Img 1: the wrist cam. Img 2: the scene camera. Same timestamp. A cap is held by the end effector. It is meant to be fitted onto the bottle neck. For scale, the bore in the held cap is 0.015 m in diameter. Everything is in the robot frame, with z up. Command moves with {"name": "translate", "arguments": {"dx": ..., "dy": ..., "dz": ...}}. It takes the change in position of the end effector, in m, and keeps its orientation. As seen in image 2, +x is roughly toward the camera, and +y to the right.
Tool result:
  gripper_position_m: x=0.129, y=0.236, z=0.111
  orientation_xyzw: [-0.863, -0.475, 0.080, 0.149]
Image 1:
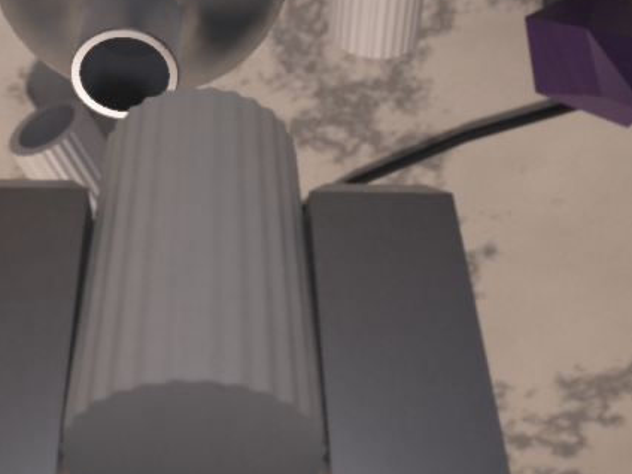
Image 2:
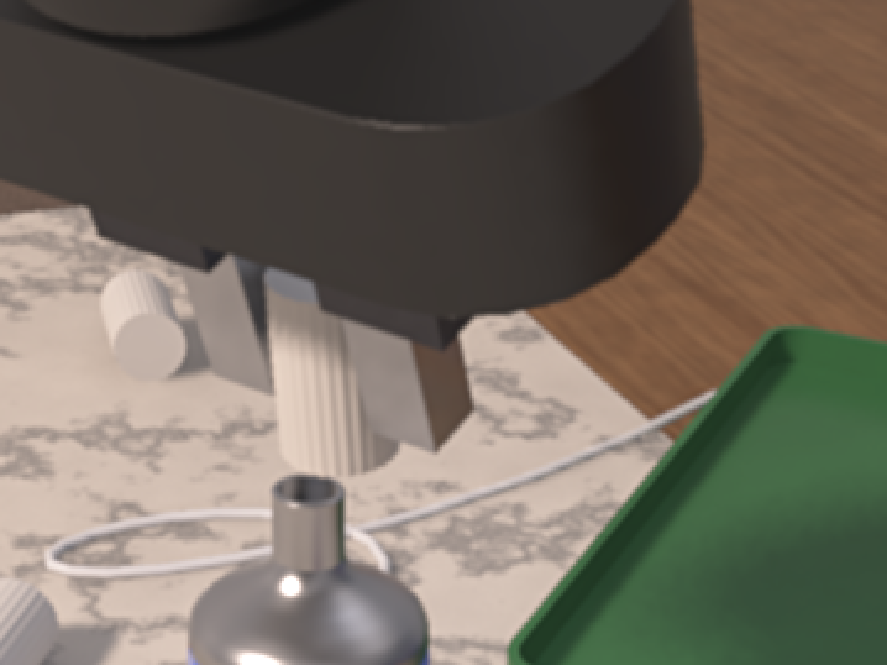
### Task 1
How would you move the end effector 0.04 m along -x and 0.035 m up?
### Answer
{"name": "translate", "arguments": {"dx": -0.040, "dy": 0.000, "dz": 0.035}}
